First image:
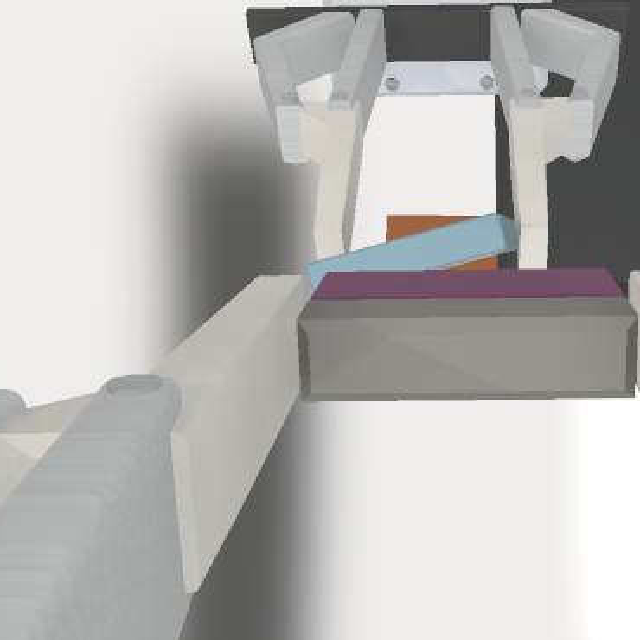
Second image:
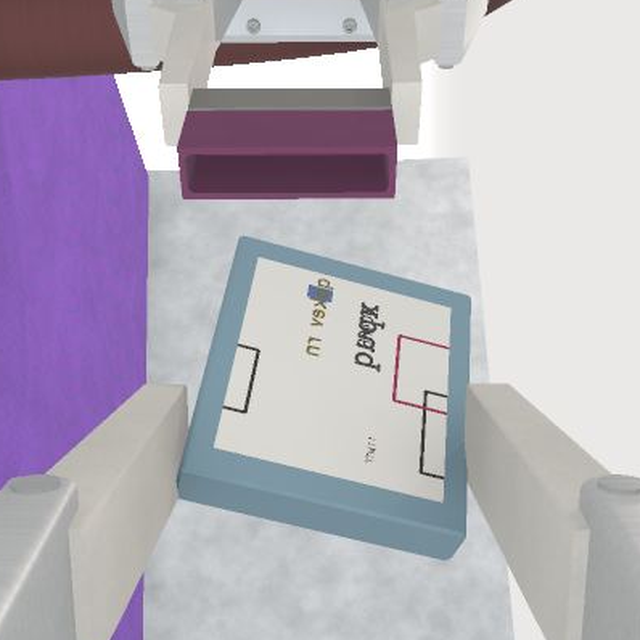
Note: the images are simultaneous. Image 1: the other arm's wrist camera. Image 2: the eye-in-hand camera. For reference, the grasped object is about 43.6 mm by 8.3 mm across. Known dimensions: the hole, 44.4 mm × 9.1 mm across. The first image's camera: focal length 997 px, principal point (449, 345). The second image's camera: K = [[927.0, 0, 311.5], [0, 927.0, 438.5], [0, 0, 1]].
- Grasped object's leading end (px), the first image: (404, 256)
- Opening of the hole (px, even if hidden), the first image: (466, 304)
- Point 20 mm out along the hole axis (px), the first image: (465, 280)
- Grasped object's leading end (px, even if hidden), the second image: (352, 280)
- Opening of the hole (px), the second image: (287, 173)
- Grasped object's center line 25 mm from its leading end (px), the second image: (338, 381)
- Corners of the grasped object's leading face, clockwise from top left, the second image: (242, 235), (469, 295), (455, 322), (235, 264)
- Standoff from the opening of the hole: 43.9 mm
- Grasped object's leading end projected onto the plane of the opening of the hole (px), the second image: (347, 172)
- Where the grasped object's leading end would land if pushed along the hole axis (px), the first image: (390, 304)

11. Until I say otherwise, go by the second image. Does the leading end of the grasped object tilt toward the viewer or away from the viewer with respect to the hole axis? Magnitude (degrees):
10° toward

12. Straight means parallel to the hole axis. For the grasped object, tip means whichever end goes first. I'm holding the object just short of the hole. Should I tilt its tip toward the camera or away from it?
Away from the camera.

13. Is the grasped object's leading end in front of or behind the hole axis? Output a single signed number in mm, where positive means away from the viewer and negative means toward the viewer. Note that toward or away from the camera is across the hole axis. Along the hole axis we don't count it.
-0.4

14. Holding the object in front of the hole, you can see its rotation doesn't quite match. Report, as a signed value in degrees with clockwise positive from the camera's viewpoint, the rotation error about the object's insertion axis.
+15 degrees

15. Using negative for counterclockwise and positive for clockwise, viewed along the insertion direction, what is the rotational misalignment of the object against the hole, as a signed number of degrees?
+15°

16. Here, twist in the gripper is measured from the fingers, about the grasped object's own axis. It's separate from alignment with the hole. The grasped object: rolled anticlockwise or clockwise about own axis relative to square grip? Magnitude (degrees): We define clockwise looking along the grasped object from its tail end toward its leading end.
14° clockwise

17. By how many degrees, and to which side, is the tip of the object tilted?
6° to the right

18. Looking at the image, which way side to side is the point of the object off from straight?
Right

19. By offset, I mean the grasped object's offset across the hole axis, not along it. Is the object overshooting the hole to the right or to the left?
right

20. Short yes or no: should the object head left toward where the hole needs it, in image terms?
Yes

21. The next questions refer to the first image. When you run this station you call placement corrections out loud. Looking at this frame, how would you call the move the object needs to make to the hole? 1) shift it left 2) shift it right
2

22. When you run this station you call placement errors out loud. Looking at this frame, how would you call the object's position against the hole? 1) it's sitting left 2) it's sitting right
1
